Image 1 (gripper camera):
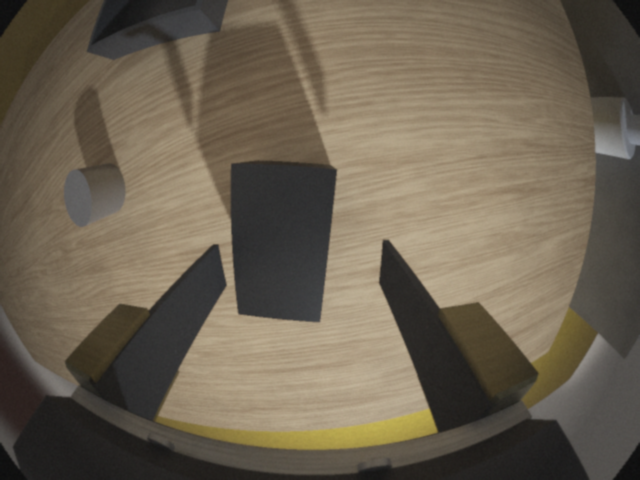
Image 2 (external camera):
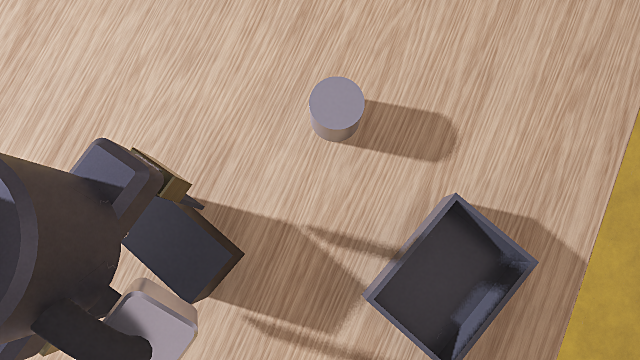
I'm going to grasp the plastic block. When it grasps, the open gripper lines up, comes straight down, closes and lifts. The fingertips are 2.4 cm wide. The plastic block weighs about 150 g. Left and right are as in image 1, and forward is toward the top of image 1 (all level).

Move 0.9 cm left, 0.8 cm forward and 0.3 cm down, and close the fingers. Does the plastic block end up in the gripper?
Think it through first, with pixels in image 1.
Open fingertips: (207, 247) and (363, 244)
Their height above the table: 4.1 cm
Way in: clear.
The fingers overlap it by 0.7 cm from their tips.
Width at the pads: 4.7 cm
Once gripped, the pads press on it about 5° from head-on.
Weight: about 150 g
Center of mass: (285, 235), 0.1 cm horizontally from the middle of where it's gripped
The pads can hold that.
Answer: Yes
